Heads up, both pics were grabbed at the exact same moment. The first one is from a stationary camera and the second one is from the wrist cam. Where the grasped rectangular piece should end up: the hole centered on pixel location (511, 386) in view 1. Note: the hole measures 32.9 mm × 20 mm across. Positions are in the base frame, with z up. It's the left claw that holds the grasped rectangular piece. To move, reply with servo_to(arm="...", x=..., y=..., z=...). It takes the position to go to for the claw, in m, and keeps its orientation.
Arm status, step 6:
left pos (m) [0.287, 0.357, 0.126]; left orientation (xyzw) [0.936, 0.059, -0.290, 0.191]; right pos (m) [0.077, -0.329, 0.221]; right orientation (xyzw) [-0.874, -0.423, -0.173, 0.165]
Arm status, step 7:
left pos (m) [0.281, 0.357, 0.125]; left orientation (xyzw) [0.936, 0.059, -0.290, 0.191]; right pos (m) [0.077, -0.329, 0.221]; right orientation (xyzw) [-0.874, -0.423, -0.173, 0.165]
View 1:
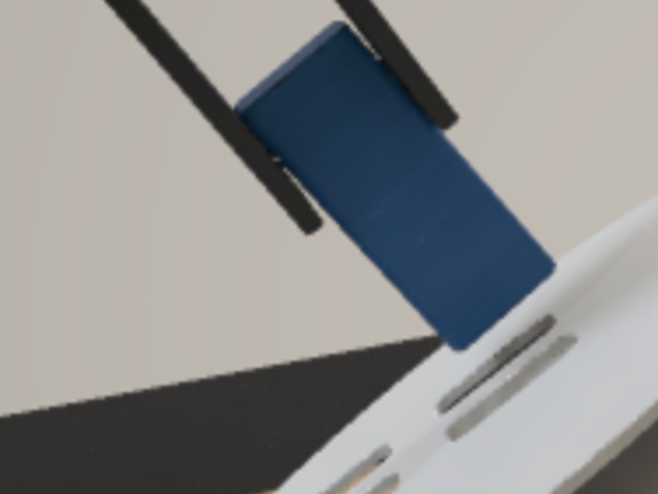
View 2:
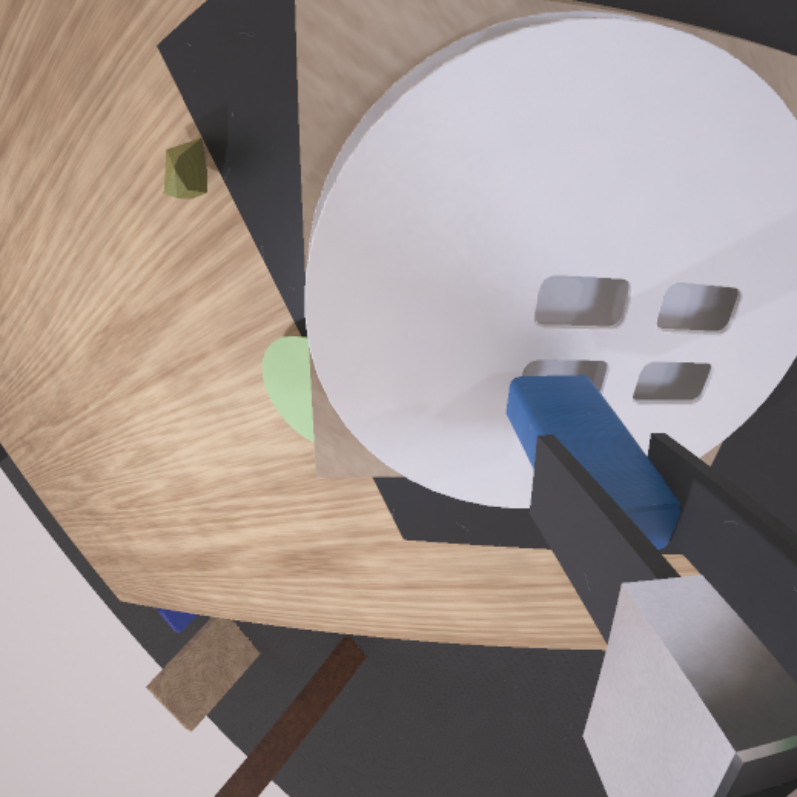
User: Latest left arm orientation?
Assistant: [0.936, 0.059, -0.290, 0.191]
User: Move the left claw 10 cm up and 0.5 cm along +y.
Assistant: servo_to(arm="left", x=0.281, y=0.362, z=0.225)
